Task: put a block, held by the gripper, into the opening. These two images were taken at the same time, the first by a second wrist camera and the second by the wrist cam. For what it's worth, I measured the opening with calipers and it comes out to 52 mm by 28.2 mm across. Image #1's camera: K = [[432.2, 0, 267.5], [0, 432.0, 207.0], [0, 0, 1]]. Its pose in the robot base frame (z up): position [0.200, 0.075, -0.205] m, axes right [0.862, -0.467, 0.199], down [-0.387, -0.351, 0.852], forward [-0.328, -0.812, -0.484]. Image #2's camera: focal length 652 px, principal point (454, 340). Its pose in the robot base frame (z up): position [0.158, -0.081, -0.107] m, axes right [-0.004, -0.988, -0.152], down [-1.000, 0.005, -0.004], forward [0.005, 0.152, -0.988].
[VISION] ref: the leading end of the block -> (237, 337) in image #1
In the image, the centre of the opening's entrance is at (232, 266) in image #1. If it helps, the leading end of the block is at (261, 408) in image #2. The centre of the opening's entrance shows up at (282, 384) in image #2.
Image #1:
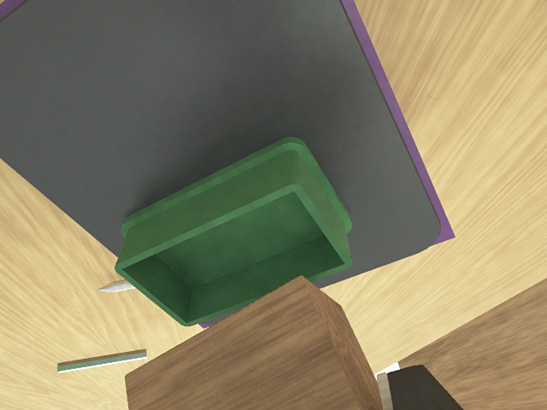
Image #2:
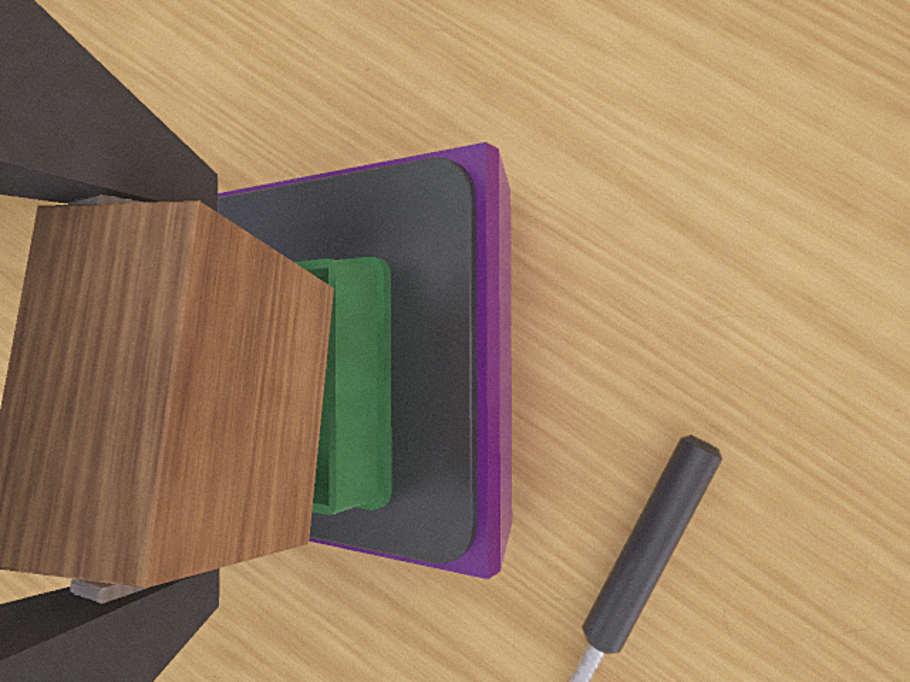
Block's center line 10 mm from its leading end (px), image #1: (249, 376)
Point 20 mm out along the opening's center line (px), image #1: (227, 332)
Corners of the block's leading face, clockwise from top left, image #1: (126, 373), (300, 275), (338, 304), (190, 385)
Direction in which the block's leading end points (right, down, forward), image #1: [-0.32, -0.74, 0.59]
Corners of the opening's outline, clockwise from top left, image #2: (241, 275), (328, 267), (329, 505), (241, 490)
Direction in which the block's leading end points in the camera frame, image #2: [0.22, 0.18, 0.96]
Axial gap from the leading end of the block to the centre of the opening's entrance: 14.8 mm
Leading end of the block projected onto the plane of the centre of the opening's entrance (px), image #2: (313, 403)
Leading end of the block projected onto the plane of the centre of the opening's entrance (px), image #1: (240, 291)

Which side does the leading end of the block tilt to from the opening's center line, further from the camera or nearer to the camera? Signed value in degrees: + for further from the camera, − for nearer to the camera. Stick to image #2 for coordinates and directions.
+20

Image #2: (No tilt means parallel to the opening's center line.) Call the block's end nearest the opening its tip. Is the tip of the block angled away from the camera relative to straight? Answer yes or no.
yes

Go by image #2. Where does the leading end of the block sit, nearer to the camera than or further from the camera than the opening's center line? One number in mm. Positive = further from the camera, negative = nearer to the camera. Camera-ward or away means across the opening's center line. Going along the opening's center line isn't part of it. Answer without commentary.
-9.2

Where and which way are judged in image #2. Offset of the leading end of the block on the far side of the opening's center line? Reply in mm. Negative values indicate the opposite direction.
-9.2

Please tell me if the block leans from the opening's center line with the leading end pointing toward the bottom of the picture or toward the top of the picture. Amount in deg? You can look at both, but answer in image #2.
Down, 8°

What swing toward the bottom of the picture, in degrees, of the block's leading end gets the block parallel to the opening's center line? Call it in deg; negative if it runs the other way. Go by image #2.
-8

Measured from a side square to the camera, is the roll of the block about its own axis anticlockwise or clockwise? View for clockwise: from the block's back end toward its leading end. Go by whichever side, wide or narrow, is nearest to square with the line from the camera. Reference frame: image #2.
Anticlockwise
